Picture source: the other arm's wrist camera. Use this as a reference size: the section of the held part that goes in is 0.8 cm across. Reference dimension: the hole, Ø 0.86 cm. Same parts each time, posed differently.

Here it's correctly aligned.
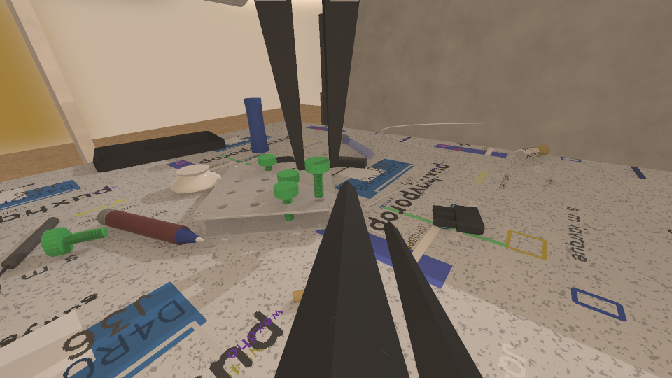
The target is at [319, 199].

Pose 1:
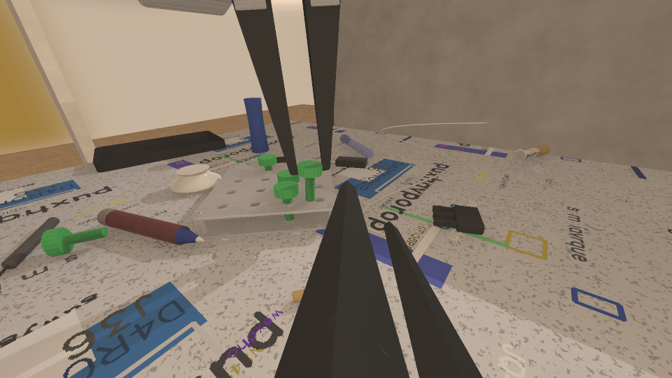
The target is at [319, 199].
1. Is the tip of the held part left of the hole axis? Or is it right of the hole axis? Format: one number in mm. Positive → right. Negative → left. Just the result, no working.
-8

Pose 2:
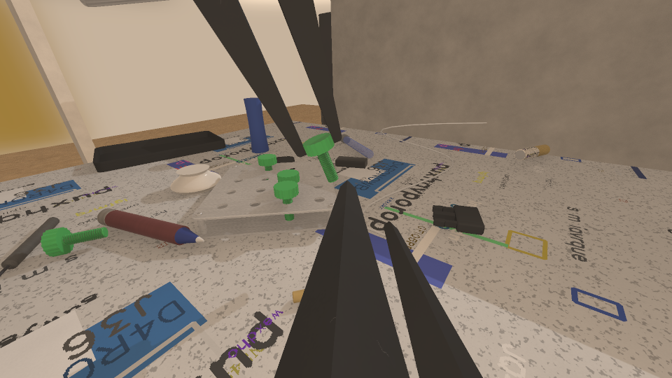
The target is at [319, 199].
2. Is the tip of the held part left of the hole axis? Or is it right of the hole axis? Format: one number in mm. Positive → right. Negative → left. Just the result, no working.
11
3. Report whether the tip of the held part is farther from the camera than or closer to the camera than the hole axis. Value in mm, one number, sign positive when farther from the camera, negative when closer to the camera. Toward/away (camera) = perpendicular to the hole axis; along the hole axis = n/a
-24

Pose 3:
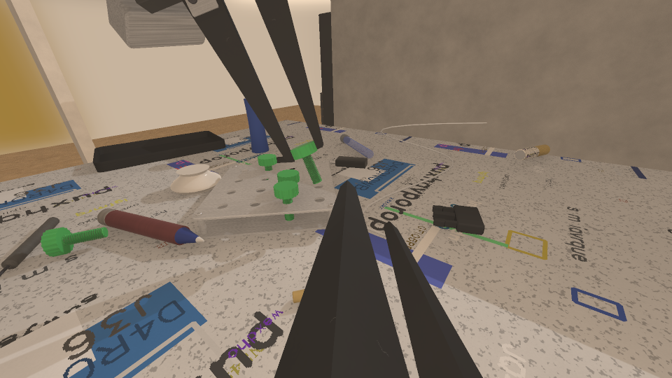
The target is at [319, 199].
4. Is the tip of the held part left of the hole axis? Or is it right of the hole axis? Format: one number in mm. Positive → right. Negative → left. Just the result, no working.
-1
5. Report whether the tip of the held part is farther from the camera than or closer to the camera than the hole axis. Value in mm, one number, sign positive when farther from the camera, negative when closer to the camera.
-1

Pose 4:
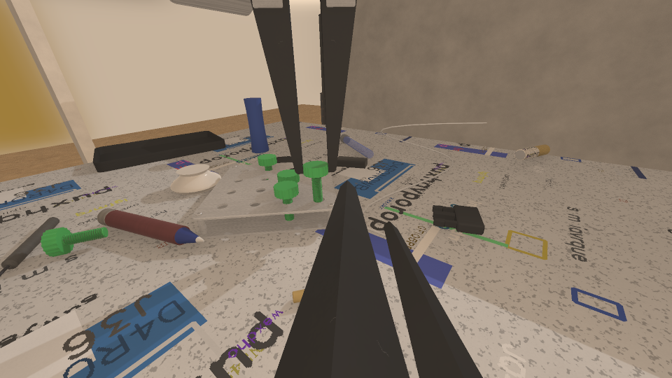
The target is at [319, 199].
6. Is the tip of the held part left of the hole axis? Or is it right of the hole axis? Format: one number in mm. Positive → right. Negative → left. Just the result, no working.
-1
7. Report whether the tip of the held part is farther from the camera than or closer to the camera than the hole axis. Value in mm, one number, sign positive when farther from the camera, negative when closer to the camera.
-3

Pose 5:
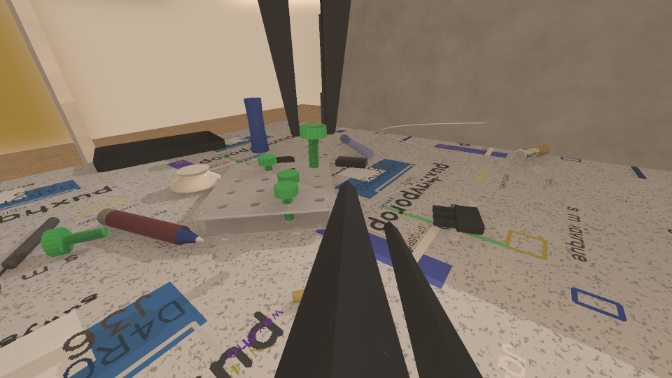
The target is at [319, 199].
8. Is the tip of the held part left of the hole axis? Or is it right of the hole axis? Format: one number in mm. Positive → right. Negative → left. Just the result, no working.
-2
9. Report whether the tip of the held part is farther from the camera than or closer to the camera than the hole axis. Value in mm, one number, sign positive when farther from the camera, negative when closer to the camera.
-4

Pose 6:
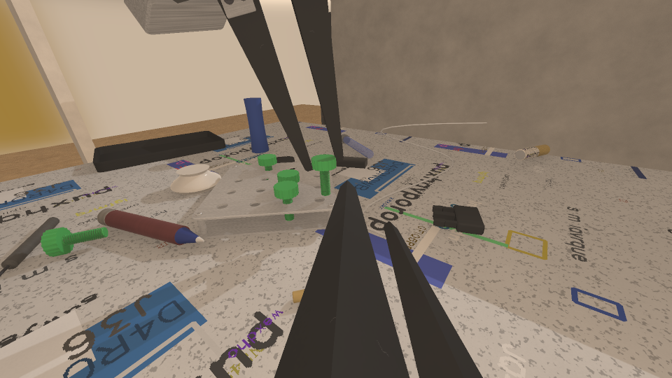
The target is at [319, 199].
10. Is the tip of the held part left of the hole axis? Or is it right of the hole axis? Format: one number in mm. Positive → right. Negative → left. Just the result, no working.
5
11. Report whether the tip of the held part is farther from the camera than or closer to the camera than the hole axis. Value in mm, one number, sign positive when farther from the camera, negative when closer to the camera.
0
